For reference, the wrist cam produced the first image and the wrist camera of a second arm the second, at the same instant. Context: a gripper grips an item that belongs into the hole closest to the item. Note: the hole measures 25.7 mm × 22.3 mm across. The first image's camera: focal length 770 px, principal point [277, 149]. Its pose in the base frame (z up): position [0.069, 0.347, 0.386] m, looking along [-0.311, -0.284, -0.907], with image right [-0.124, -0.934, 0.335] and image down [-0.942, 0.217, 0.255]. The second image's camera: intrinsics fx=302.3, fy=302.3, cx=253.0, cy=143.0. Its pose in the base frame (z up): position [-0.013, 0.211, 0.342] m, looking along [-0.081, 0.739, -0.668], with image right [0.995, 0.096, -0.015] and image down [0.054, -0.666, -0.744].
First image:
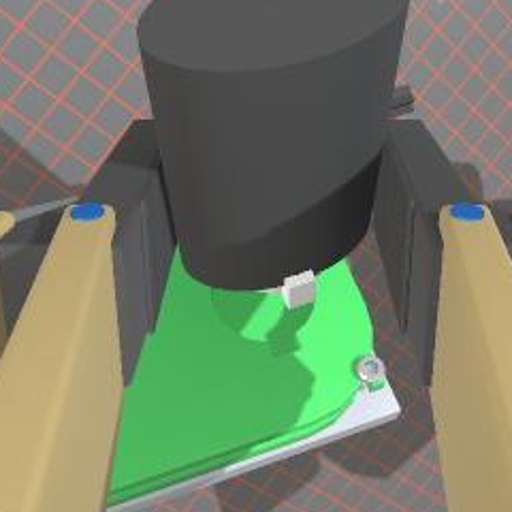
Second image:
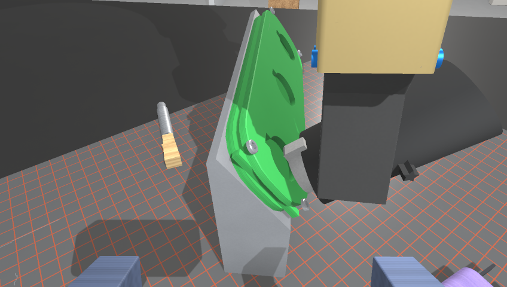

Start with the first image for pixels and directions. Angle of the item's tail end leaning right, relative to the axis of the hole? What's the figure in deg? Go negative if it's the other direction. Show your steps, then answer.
Tip at [277, 251]
50 mm back along its center line: [277, 96]
If it were straight, that would be at [304, 91]
The difference has a component of 26.1 px left
At about 6.08 px/mm, that's 26.1 / 6.08 = 4.3 mm
Its tail end leans asin(4.3 / 50) = 5° that way, so its tip points right
=> -5
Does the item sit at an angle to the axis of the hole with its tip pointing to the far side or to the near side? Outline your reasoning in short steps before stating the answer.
Tip at [277, 251]
50 mm back along its center line: [277, 96]
If it were straight, that would be at [304, 91]
The difference has a component of 7.7 px to the near side
At about 4.42 px/mm, that's 7.7 / 4.42 = 1.7 mm
Its tail end leans asin(1.7 / 50) = 2° that way, so its tip points to the far side
=> far side
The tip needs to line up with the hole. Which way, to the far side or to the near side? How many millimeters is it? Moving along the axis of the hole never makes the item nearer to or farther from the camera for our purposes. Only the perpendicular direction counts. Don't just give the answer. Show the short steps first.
The first image: tip at [277, 251], hole at [263, 292]
The second image: tip at [299, 171], hole at [283, 158]
Let g be the gap along the axis, d the offset away from the first image's camera, and s the offset to the right in the first image
s ≈ 1.5 mm
In the first image it looks 9.1 mm out along the axis: 0.48 g + 0.88 d - 0.01 s = 9.1
In the second image it looks 4.1 mm out along the axis: 0.92 g + 0.08 d - 0.38 s = 4.1
Solving: g = 4.4 mm, d = 8.0 mm
=> near side, 8.0 mm
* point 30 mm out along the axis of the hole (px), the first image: [276, 212]
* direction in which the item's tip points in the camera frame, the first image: [0.00, 0.61, 0.79]
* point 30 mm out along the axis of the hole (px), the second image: [345, 132]
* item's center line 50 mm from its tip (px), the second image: [412, 119]
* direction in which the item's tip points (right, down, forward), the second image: [-0.82, 0.43, 0.37]
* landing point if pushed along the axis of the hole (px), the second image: [290, 174]
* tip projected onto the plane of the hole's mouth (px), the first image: [275, 261]
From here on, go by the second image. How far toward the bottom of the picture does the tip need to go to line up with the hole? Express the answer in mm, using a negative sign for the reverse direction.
-8.1
